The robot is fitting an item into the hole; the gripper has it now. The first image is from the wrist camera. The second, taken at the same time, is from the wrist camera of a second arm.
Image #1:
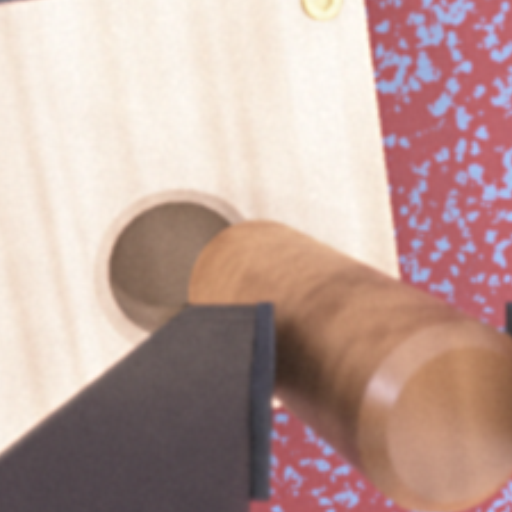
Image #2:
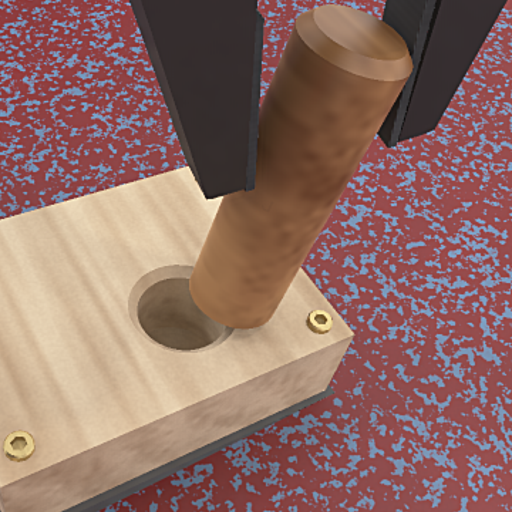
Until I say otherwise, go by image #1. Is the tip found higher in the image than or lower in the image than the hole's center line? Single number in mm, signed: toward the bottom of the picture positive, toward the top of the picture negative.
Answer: 1.7
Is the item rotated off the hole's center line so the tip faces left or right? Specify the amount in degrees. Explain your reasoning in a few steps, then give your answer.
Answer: Tip at (252, 286)
50 mm back along its center line: (411, 392)
If it were straight, that would be at (327, 402)
The difference has a component of 85.3 px right
At about 9.91 px/mm, that's 85.3 / 9.91 = 8.6 mm
Its rear end leans asin(8.6 / 50) = 10° that way, so its tip points left
Final answer: Left, 10°
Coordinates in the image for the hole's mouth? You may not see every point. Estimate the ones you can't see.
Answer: (180, 274)
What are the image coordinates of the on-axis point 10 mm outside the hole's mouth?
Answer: (187, 291)
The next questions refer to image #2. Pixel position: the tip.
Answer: (229, 299)
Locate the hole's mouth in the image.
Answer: (183, 306)
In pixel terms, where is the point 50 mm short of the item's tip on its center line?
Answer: (329, 94)
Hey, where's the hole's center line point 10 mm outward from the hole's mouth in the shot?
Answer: (189, 275)
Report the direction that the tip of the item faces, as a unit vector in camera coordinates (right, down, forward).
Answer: [-0.27, 0.64, 0.72]
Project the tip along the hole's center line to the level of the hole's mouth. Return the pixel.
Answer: (228, 303)
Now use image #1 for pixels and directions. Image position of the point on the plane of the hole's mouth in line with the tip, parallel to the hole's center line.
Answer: (251, 283)
